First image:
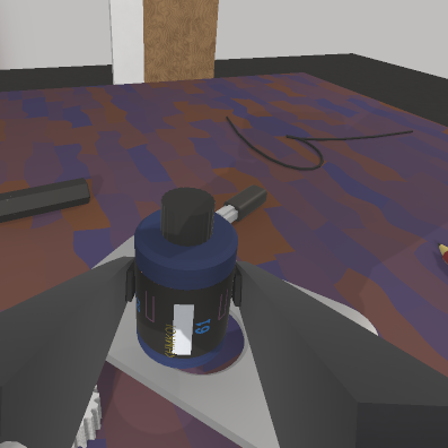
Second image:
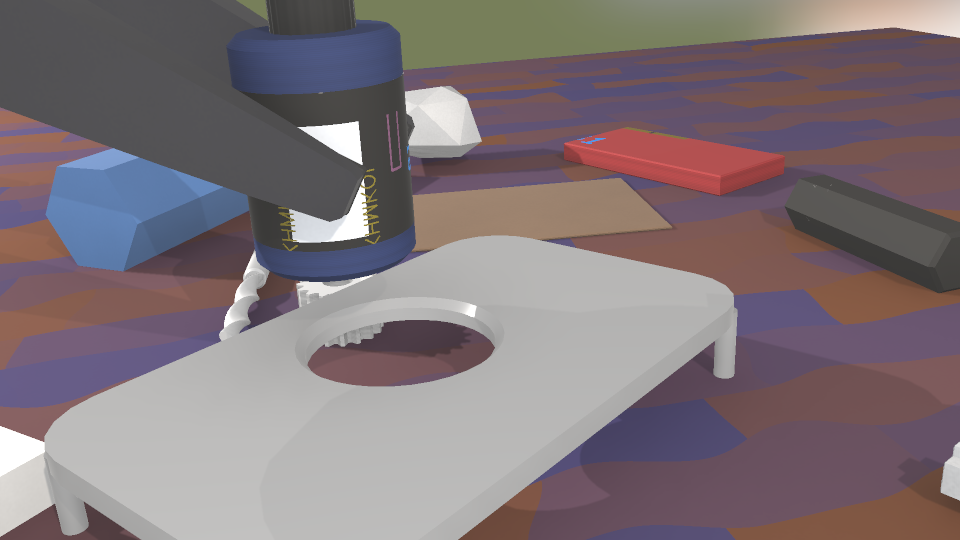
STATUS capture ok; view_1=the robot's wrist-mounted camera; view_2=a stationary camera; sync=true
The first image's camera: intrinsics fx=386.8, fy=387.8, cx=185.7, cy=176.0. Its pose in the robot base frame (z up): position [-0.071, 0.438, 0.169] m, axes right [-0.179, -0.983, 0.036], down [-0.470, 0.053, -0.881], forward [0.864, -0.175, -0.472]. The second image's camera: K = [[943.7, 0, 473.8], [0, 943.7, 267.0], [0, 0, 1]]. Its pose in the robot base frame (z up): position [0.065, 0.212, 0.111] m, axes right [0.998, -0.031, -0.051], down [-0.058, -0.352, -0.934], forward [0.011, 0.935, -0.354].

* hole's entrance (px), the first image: [199, 329]
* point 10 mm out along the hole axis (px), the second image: [396, 296]
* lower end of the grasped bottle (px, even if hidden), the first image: [181, 331]
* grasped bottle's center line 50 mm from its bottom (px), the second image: [313, 32]
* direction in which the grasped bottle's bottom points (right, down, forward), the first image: [-0.04, 0.88, 0.47]
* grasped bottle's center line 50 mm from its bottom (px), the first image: [186, 231]
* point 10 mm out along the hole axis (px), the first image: [200, 313]
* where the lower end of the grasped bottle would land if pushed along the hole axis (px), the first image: [180, 358]
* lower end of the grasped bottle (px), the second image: [337, 255]
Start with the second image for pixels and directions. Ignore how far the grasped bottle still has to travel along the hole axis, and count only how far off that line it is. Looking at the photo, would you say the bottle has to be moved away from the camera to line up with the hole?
No
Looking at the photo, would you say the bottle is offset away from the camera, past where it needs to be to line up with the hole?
Yes
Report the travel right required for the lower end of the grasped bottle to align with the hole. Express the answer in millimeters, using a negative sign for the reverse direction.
+12.2
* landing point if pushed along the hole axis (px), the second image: [344, 320]
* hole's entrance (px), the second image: [400, 337]
